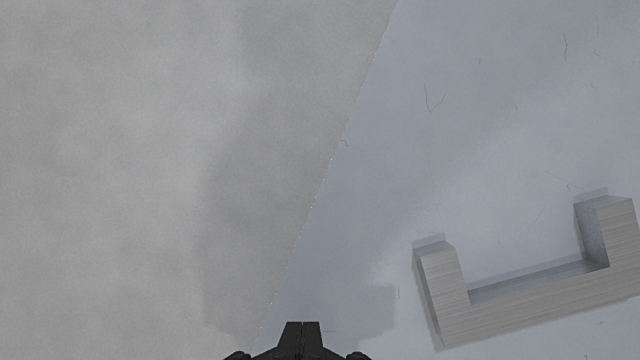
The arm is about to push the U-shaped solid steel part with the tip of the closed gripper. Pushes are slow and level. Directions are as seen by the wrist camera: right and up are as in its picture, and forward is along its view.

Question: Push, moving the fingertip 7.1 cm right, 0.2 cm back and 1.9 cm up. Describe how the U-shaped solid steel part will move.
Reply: It slides along with almost no turn.

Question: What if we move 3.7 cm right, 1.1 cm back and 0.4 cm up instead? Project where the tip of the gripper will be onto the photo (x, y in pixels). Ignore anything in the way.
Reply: (390, 343)

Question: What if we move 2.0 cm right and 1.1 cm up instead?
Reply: (347, 316)
